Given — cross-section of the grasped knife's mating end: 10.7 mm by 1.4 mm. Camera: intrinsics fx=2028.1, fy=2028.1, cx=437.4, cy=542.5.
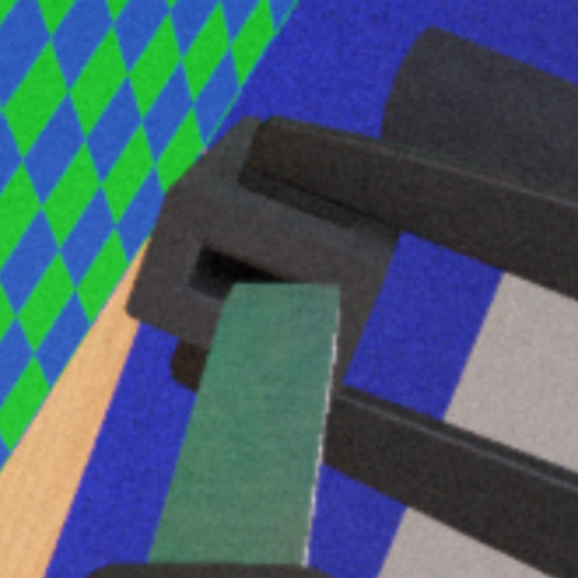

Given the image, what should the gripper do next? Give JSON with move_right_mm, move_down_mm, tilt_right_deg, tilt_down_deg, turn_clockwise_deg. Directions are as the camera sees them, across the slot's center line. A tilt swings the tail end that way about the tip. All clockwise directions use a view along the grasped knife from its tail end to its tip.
{"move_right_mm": -7.2, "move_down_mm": 6.5, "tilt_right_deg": -3, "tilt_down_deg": -6, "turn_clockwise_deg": 21}
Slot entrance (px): (254, 292)
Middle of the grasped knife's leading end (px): (287, 287)
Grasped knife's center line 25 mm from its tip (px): (267, 379)
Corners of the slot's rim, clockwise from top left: (200, 246), (323, 296), (306, 338), (185, 288)
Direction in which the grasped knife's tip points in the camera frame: [0.00, -0.43, 0.90]
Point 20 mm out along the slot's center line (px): (226, 336)
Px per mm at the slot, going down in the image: 8.9
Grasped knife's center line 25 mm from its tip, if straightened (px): (250, 351)
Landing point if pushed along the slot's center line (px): (317, 234)
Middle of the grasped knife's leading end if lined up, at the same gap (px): (215, 352)
